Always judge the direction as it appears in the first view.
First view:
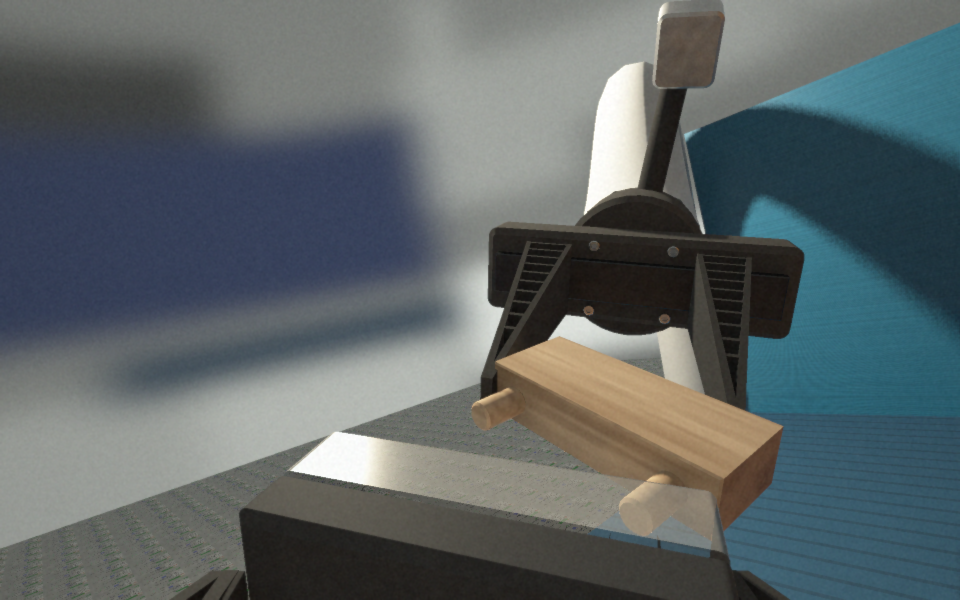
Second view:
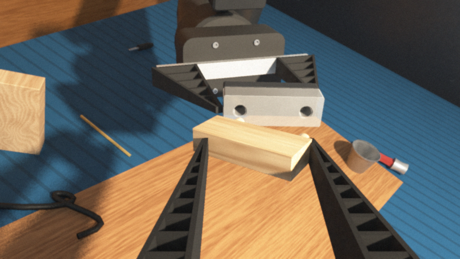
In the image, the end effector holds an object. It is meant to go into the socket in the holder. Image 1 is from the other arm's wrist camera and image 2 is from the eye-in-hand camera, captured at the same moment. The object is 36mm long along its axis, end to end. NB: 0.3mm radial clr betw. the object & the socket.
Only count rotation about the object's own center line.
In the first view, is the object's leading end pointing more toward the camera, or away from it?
Toward
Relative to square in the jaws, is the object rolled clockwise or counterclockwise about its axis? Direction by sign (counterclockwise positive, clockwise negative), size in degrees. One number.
+1
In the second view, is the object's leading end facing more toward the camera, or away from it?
Away
